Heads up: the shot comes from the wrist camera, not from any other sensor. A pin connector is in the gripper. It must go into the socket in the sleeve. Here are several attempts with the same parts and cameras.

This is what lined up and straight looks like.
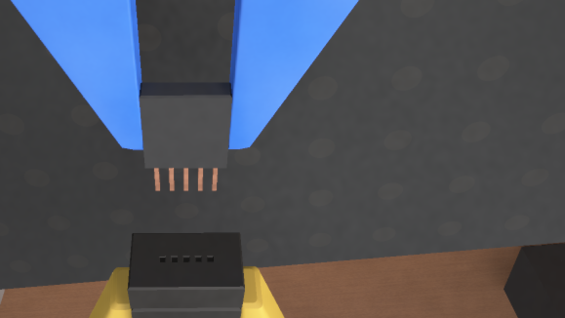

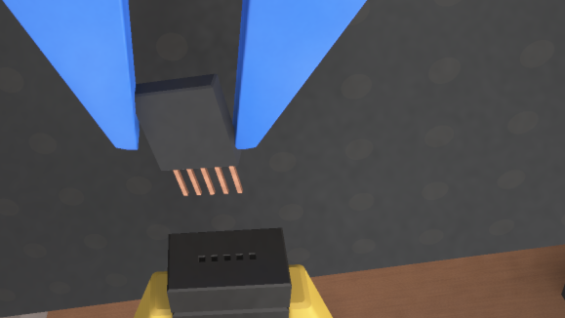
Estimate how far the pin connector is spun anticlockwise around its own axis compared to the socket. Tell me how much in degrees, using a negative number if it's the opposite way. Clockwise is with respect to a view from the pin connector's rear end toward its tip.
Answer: -13
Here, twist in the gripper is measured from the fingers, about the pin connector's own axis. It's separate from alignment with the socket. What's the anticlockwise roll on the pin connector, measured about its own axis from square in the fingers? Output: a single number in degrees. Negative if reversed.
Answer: -14
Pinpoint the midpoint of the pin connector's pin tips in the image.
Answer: (212, 192)
